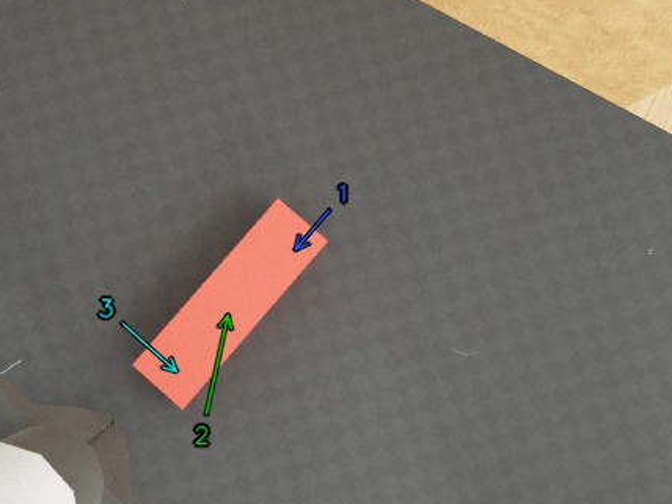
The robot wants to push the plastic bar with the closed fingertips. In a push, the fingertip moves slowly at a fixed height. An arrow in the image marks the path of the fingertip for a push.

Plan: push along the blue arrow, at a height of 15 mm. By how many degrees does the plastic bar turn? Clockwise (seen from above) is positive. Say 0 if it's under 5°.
0
